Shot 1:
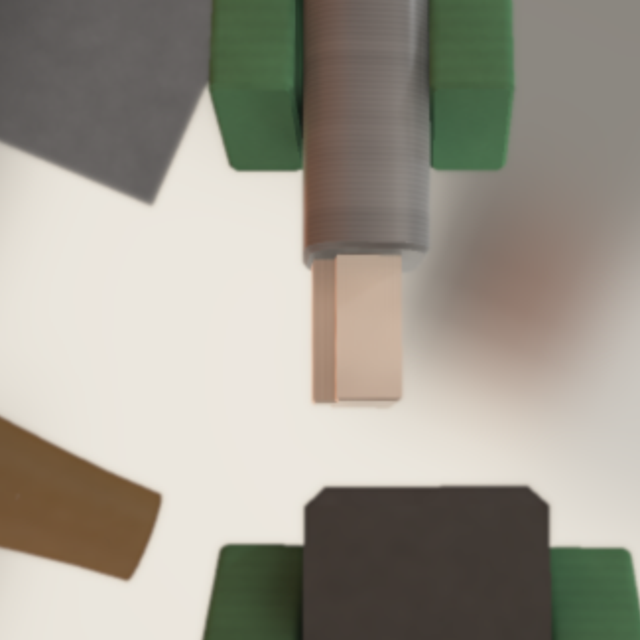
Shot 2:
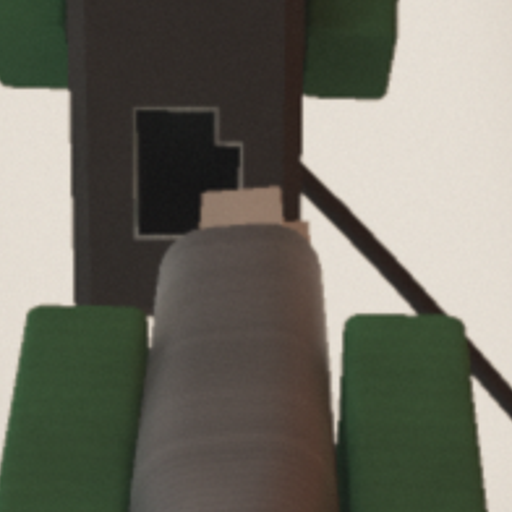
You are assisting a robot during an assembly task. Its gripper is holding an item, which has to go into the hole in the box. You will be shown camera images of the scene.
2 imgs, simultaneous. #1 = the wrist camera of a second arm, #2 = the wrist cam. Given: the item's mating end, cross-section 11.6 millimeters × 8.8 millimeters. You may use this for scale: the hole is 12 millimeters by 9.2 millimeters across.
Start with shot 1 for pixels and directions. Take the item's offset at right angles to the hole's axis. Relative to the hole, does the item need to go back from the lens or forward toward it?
Forward toward the lens, 3.7 mm.

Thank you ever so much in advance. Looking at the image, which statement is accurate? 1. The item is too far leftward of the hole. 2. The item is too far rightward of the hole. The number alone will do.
1

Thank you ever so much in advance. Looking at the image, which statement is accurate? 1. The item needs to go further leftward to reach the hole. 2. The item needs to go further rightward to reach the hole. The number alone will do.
2
